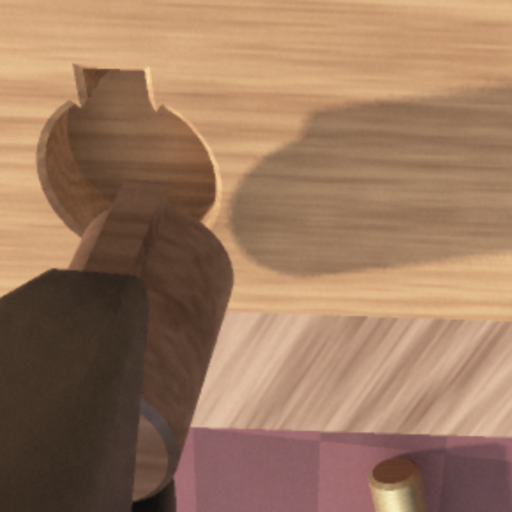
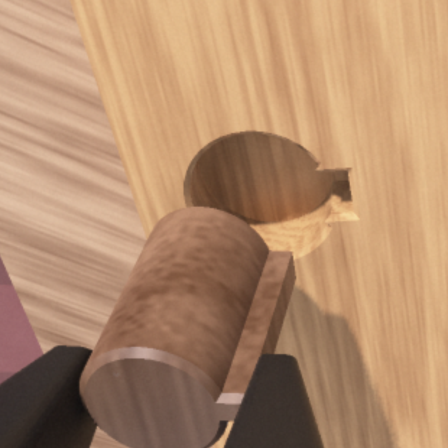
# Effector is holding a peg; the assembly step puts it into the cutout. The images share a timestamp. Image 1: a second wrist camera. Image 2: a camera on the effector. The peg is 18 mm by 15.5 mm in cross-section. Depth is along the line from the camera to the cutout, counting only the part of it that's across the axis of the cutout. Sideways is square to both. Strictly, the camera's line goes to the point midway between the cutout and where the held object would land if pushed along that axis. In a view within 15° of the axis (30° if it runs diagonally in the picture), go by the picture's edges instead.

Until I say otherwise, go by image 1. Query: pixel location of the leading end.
(159, 263)

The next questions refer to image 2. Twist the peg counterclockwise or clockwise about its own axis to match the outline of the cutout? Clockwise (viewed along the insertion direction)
Counterclockwise

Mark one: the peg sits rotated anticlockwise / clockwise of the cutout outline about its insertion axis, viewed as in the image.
clockwise

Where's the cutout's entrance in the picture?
(261, 200)

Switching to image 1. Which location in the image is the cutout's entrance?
(129, 178)

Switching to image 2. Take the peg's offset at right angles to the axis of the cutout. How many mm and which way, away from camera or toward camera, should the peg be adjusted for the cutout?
5.6 mm toward the camera.

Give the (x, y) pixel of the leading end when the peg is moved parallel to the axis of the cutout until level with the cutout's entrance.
(218, 228)

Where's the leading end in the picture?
(213, 258)

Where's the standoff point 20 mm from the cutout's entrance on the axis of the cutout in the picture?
(247, 294)

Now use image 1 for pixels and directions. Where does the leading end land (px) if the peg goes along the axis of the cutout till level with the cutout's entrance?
(173, 233)

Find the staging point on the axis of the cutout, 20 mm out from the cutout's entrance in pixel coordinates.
(76, 272)

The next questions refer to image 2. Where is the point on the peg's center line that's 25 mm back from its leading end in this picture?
(160, 389)

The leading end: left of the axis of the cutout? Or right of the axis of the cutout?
Left

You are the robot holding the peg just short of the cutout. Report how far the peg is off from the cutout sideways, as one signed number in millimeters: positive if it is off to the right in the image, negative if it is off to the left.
-4.5 mm

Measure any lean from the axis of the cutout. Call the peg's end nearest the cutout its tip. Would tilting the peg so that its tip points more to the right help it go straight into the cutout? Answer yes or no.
no

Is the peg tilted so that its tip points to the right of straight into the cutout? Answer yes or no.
yes
